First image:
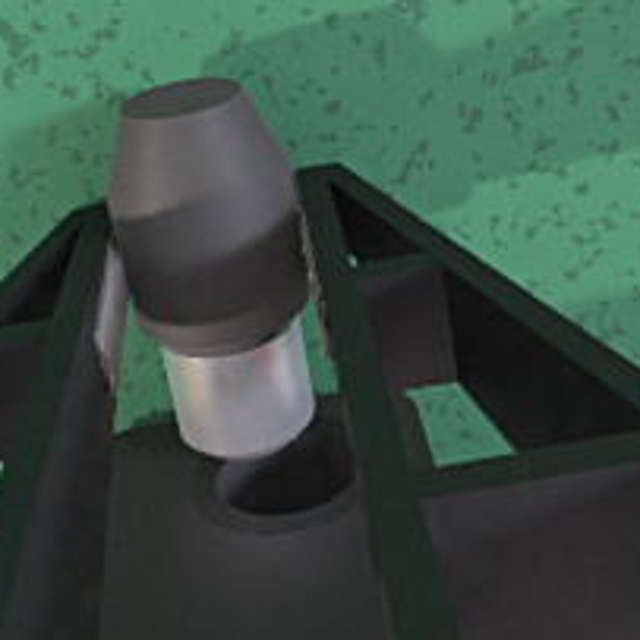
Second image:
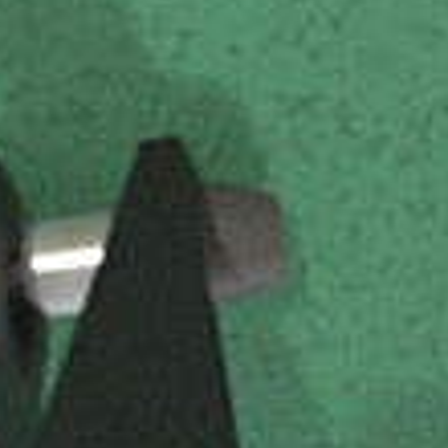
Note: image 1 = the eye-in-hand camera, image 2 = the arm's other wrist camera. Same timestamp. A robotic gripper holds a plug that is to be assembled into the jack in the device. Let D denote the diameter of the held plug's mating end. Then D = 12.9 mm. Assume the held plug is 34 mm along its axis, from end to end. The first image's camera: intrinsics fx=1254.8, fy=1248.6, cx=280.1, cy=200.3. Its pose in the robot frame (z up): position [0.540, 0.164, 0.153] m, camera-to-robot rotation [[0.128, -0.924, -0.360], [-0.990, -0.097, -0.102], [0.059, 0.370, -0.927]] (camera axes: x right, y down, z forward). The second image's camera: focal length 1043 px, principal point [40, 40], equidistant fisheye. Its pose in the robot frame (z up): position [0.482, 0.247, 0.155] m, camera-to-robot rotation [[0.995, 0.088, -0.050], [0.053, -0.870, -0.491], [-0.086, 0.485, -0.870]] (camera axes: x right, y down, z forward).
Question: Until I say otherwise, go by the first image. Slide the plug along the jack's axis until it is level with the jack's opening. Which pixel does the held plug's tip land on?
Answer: [253, 446]

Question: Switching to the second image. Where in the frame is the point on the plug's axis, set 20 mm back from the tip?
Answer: [178, 250]

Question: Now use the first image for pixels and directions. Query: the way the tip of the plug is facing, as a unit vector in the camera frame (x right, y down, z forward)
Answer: [0.17, 0.91, 0.37]

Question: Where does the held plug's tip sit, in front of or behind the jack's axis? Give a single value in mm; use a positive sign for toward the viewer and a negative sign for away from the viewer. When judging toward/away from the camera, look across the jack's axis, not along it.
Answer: -5.2

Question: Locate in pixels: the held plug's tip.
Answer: [250, 432]

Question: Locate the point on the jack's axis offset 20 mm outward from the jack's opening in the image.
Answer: [248, 279]

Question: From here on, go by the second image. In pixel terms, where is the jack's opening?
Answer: [21, 312]

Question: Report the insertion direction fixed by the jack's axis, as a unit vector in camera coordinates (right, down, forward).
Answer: [-0.97, 0.17, 0.19]

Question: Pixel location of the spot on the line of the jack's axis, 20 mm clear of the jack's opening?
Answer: [170, 293]

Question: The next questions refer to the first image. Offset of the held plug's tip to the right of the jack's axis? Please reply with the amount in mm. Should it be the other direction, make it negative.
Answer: -2.6

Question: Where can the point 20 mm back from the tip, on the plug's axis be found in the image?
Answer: [211, 244]

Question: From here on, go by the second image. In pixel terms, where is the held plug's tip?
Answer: [31, 270]

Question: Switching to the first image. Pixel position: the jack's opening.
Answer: [287, 471]

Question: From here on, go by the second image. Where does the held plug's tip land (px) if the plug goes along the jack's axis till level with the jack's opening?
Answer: [19, 271]
